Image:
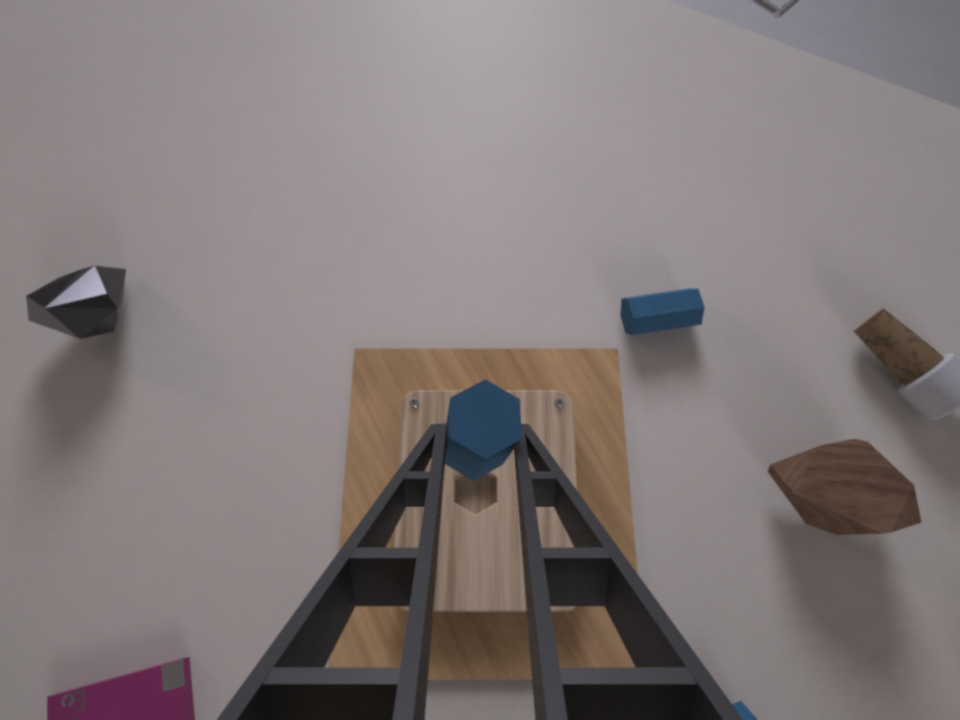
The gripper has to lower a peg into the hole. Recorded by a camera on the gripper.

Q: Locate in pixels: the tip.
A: (473, 447)
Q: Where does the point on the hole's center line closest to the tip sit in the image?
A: (473, 446)
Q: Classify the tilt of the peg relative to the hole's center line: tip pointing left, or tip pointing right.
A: Left
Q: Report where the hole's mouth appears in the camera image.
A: (475, 489)
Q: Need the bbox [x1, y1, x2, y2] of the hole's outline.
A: [454, 466, 497, 513]
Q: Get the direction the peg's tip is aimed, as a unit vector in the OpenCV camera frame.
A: [-0.09, 0.34, 0.94]
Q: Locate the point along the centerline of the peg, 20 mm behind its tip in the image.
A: (480, 430)
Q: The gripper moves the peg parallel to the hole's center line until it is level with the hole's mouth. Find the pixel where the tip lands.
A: (475, 490)
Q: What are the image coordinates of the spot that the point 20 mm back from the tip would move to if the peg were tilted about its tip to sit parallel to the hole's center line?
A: (472, 428)
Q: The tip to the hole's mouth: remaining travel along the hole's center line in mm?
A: Can't tell exactly when looking along the axis: probably 54 to 79 mm. A side view would settle it.
